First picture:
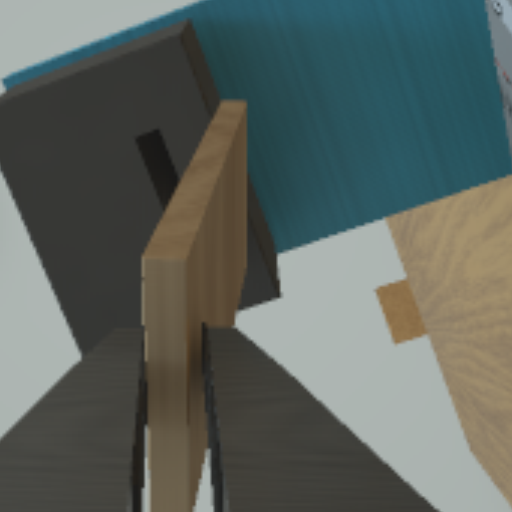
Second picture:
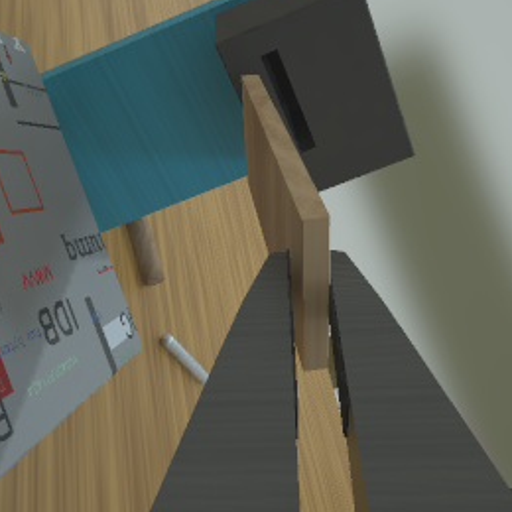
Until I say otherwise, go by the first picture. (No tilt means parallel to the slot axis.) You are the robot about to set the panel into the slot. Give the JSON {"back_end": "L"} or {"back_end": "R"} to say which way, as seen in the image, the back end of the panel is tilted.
{"back_end": "L"}
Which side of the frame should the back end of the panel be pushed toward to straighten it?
Right
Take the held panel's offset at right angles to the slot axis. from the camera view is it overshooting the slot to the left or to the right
to the right
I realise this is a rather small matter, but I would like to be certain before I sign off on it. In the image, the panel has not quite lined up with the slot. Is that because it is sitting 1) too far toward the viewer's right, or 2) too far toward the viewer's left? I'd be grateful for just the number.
1
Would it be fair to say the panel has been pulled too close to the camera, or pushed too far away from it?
pulled
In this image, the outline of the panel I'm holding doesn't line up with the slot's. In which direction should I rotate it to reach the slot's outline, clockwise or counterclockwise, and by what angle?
Counterclockwise, 20°.
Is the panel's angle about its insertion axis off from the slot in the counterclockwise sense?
No.
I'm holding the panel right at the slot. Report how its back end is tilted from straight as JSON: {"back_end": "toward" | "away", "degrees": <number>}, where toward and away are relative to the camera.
{"back_end": "away", "degrees": 3}
